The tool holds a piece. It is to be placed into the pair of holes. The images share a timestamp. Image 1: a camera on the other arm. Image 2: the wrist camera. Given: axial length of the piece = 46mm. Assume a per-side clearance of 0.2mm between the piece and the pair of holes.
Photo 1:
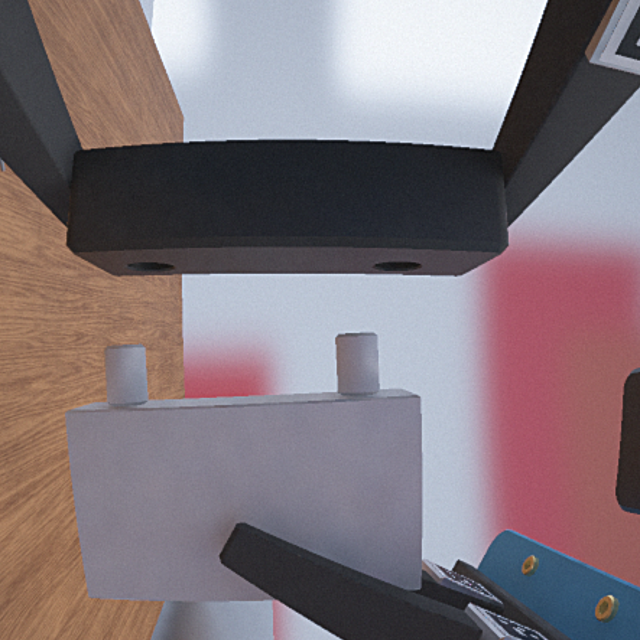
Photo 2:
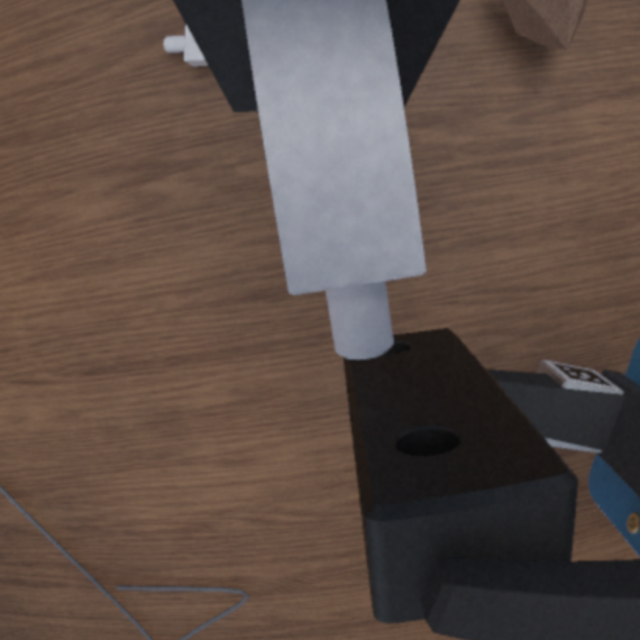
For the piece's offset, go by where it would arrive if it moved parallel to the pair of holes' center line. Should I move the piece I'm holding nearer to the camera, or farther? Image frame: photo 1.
I should move it nearer.

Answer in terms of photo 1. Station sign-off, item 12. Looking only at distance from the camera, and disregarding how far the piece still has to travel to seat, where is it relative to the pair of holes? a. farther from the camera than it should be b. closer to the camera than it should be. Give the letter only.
a

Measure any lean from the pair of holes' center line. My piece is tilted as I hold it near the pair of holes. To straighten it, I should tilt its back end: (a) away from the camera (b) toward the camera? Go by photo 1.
b

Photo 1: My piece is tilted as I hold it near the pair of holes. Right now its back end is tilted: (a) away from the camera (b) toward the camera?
a

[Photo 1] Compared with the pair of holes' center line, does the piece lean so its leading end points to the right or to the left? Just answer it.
left

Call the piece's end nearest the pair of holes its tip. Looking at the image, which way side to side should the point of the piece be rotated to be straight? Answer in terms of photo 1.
Right
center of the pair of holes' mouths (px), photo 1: [273, 265]
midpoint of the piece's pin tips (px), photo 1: [238, 338]
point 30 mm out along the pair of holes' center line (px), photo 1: [273, 448]
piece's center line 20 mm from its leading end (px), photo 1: [244, 451]
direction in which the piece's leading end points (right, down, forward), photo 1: [-0.05, -1.00, -0.03]
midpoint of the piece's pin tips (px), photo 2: [355, 307]
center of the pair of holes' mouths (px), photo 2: [404, 384]
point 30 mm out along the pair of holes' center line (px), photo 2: [387, 191]
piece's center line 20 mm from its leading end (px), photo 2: [336, 184]
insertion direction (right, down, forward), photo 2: [0.11, 0.99, 0.12]
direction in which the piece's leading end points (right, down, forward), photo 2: [0.15, 0.97, 0.17]
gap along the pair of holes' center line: 0.0117 m
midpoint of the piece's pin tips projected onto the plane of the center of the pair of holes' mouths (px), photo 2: [361, 376]
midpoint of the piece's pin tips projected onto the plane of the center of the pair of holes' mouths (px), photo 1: [238, 272]
